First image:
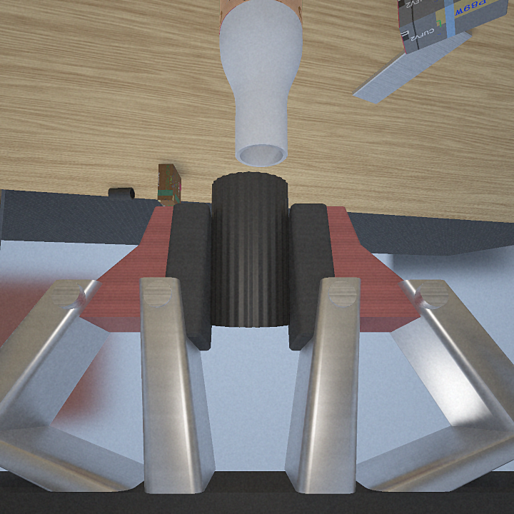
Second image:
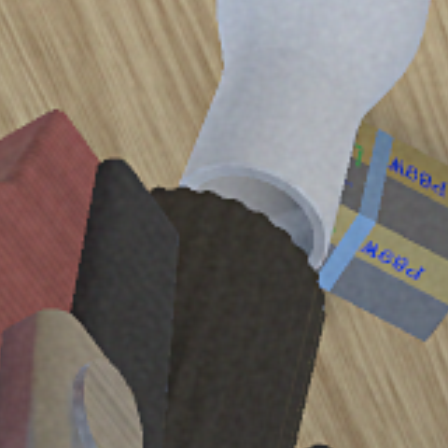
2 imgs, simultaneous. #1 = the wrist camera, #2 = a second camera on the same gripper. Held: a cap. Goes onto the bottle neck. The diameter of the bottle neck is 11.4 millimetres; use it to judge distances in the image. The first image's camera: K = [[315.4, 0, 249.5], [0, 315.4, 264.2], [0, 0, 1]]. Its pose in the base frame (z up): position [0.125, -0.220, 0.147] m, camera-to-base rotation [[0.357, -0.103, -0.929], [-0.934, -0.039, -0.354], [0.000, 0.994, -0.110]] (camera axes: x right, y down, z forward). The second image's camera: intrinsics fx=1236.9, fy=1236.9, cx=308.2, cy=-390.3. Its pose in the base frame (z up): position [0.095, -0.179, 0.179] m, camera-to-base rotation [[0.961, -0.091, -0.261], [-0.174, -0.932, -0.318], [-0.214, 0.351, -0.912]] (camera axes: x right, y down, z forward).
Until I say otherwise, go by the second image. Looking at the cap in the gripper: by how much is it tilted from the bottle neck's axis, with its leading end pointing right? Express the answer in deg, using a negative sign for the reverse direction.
0

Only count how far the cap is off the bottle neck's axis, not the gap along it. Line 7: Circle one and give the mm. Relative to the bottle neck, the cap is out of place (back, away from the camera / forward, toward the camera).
Forward, toward the camera, 1.8 mm

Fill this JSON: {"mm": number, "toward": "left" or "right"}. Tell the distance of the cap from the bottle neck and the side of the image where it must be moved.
{"mm": 1.7, "toward": "right"}

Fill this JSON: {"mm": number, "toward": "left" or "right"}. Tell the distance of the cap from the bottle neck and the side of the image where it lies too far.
{"mm": 1.7, "toward": "left"}
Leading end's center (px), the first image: (250,186)
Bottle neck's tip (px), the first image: (261,156)
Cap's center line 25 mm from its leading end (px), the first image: (250,304)
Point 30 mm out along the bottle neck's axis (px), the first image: (261,295)
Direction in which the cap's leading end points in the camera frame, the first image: [0.00, -0.99, 0.11]
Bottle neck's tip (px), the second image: (249,227)
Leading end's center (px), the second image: (203,284)
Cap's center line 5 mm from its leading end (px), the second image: (179,353)
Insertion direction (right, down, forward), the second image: [0.21, -0.35, 0.91]
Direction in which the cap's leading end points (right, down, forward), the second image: [0.21, -0.35, 0.91]
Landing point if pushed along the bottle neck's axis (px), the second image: (231,201)
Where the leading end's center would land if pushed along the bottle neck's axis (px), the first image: (250,156)
